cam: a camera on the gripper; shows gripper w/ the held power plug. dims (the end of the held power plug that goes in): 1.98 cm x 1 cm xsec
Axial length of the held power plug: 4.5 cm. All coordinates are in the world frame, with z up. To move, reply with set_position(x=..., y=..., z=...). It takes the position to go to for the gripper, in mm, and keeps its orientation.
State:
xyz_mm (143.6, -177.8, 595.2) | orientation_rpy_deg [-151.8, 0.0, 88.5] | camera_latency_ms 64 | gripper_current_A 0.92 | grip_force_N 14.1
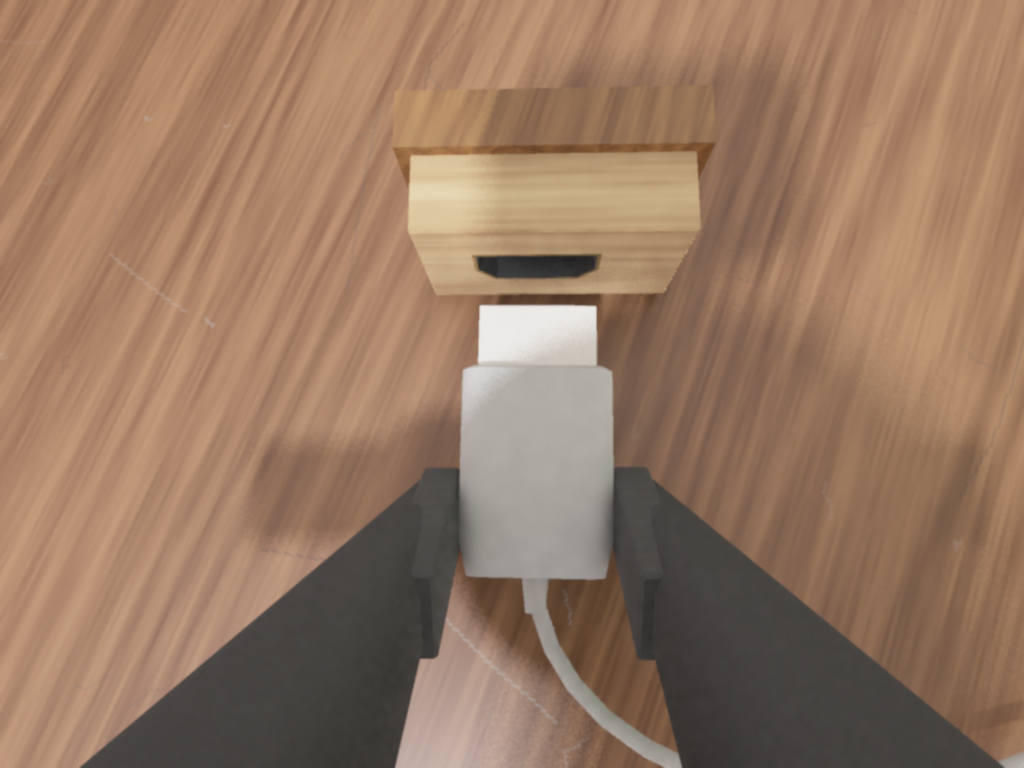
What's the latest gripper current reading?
0.92 A
